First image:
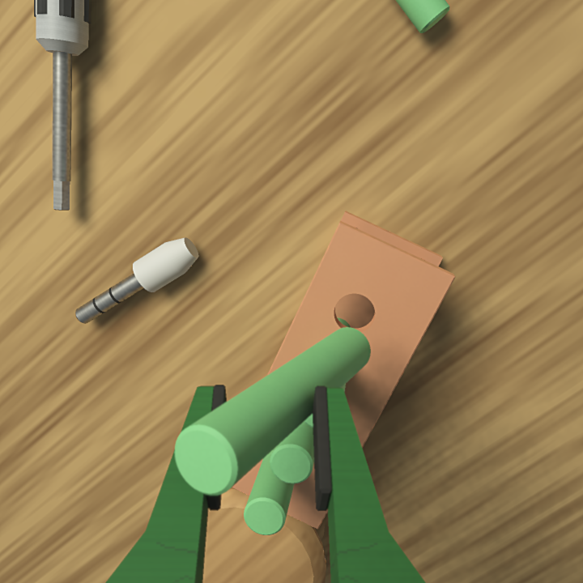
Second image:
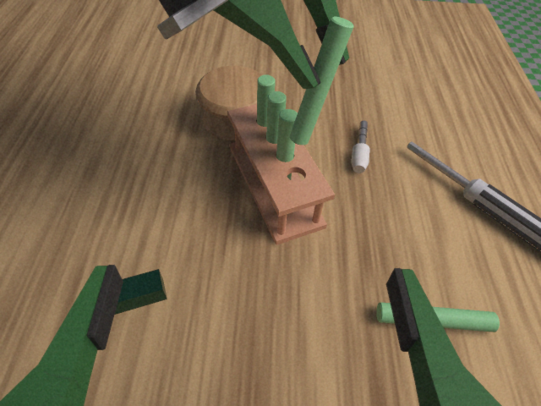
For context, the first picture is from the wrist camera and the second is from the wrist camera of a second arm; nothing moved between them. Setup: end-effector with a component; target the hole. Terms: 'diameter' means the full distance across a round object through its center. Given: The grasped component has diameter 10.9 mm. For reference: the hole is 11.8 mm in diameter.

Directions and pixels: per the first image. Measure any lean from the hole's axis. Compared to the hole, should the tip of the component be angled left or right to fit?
Left.
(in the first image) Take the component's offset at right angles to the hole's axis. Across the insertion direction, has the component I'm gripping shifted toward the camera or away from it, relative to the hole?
It has shifted away from the camera.
